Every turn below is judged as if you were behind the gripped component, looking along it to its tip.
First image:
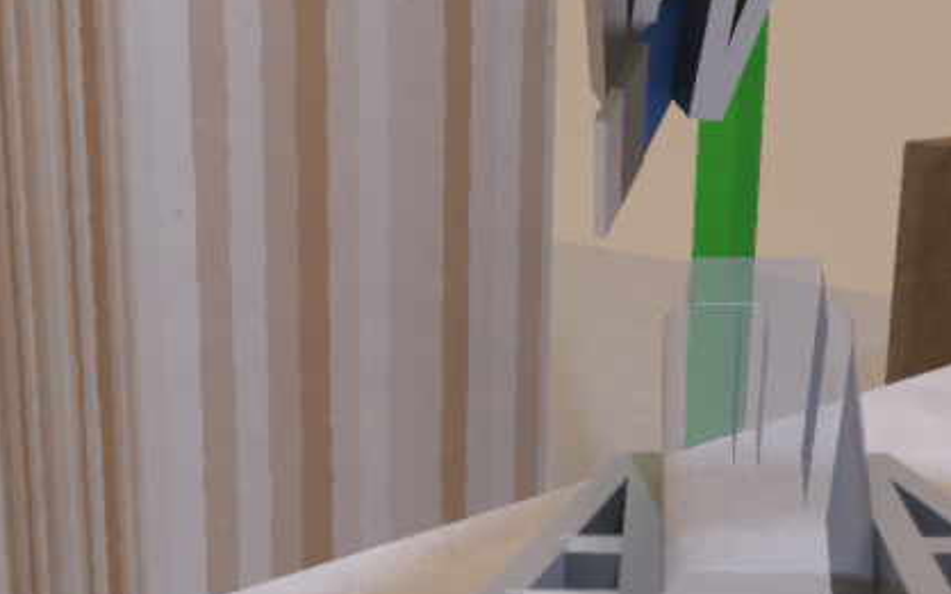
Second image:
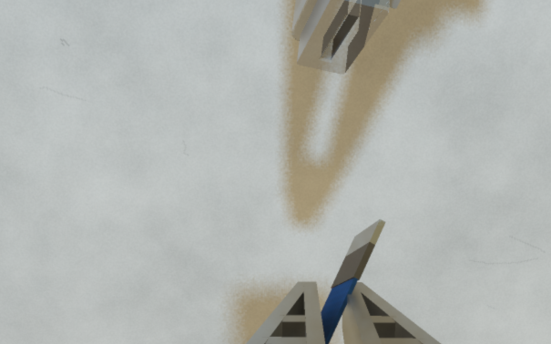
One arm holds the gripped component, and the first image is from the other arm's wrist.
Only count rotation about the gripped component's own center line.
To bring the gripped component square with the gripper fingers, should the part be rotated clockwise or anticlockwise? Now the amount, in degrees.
Anticlockwise, 13°
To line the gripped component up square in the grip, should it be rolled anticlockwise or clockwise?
Anticlockwise
